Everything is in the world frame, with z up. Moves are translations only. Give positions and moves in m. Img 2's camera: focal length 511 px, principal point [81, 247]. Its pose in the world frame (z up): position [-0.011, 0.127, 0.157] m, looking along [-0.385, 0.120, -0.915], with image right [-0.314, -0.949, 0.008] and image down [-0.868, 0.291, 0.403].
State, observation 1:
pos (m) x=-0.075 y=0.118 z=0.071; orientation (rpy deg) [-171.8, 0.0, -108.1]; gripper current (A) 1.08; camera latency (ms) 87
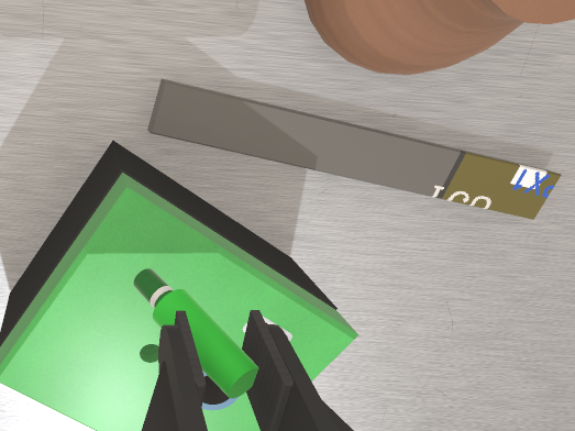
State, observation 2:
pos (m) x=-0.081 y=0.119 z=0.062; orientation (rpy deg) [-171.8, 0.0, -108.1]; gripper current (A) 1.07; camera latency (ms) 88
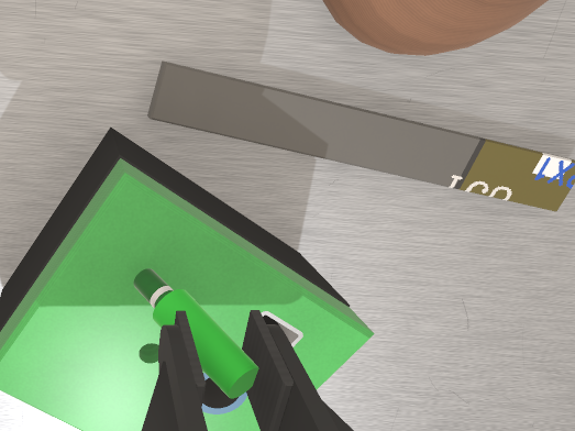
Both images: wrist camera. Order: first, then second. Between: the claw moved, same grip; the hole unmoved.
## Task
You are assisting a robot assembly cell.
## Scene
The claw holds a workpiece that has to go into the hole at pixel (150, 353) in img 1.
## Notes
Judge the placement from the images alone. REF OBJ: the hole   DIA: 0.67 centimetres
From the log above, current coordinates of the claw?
x=-0.081 y=0.119 z=0.062
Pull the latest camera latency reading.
88 ms
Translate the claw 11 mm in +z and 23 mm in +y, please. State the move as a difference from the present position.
x=0.000 y=0.023 z=0.011
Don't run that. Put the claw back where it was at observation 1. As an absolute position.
x=-0.075 y=0.118 z=0.071
